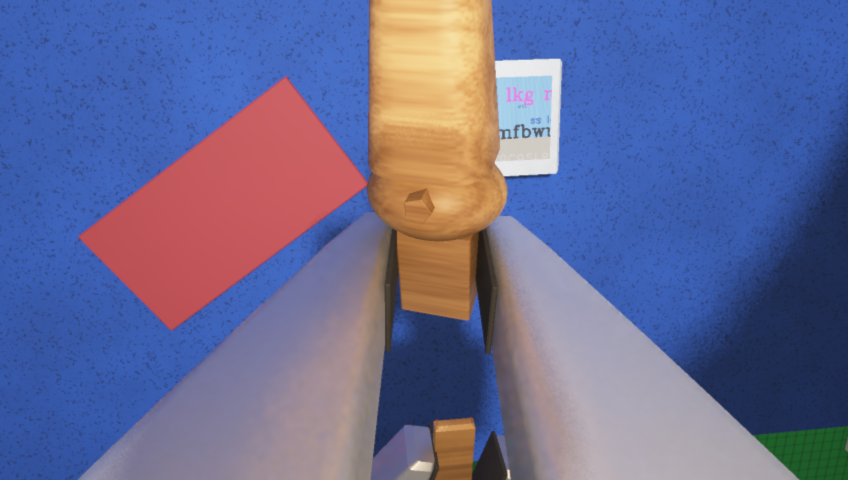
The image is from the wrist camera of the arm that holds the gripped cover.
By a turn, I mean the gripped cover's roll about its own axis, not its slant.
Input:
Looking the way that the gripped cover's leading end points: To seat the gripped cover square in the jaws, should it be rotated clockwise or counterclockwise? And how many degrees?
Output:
15 deg counterclockwise
